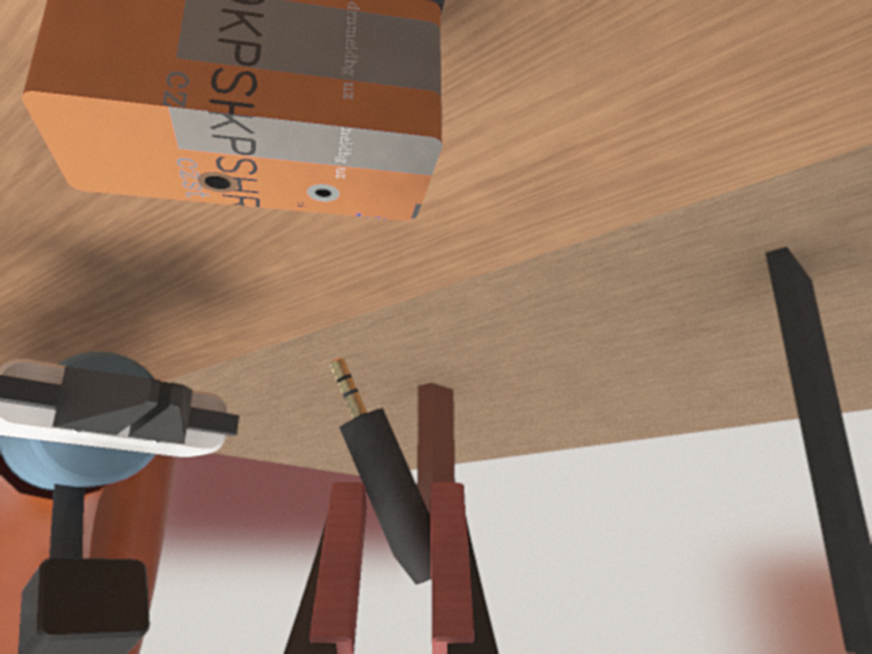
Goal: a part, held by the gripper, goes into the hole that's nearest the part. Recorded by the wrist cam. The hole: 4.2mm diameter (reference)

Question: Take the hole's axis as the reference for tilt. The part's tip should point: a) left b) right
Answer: b
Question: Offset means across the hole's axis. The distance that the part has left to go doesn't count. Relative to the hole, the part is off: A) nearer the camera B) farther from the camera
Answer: A
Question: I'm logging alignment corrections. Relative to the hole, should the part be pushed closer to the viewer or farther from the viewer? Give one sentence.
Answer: It should be pushed farther from the viewer.
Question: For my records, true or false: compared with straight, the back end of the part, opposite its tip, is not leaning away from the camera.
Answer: False
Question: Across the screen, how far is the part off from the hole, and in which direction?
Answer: 5.0 mm to the right
